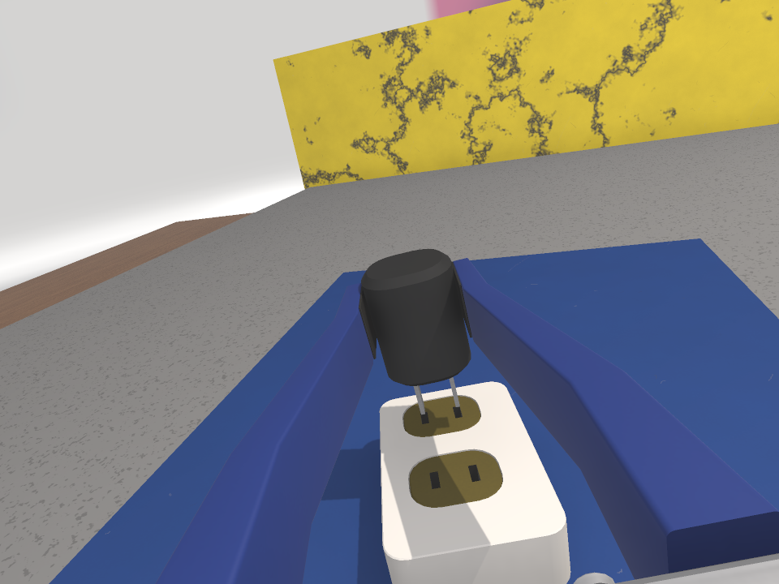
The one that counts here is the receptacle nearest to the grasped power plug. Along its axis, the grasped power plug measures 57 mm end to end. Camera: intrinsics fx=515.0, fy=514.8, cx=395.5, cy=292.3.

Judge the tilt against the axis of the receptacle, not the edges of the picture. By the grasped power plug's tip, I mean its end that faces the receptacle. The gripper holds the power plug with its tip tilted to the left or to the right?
The tip is tilted to the right.
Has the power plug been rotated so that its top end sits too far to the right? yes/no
no
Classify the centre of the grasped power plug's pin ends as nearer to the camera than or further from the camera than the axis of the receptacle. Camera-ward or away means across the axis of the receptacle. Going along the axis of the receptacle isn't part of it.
nearer
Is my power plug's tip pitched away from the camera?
Yes.
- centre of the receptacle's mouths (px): (441, 414)
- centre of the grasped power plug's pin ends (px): (439, 406)
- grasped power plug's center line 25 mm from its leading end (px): (425, 347)
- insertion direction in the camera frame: [0.18, 0.92, 0.35]
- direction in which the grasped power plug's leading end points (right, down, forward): [0.24, 0.90, 0.38]
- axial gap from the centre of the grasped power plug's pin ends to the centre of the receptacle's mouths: 8 mm
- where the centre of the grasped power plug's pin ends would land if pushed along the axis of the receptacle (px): (443, 424)
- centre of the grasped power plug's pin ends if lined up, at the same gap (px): (437, 396)
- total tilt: 4°
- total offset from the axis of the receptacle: 6 mm
